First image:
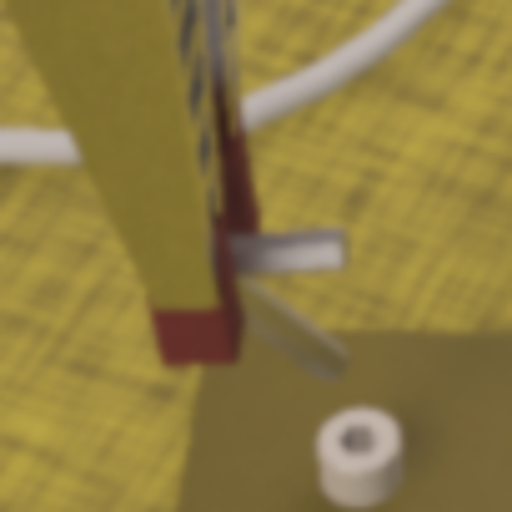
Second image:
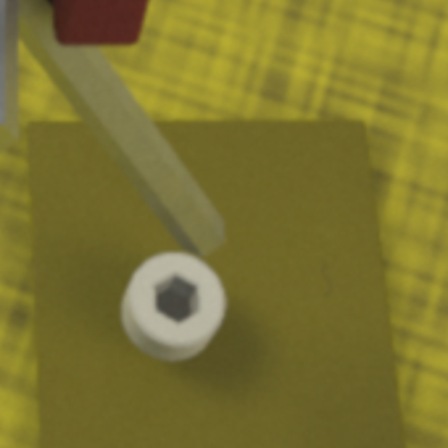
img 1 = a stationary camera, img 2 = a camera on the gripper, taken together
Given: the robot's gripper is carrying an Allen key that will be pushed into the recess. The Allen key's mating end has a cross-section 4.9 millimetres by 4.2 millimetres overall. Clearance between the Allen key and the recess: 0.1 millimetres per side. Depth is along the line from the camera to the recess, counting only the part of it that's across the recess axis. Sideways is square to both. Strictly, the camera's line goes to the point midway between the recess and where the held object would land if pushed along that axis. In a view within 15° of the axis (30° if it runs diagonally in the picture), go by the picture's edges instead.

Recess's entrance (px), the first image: [359, 438]
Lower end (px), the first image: [331, 362]
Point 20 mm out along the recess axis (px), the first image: [352, 330]
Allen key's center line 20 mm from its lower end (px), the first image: [279, 324]
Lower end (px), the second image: [204, 236]
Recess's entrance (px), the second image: [177, 298]
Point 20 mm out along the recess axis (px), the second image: [207, 244]
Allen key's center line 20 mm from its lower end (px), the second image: [128, 135]
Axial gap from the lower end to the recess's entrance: 12.8 mm
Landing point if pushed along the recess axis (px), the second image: [185, 270]
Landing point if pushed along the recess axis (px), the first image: [336, 431]
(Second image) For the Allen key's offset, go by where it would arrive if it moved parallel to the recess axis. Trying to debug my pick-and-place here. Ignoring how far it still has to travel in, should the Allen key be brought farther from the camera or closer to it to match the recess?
Closer
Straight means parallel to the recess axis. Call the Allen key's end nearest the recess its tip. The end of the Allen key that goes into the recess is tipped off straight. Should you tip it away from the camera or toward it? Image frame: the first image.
toward
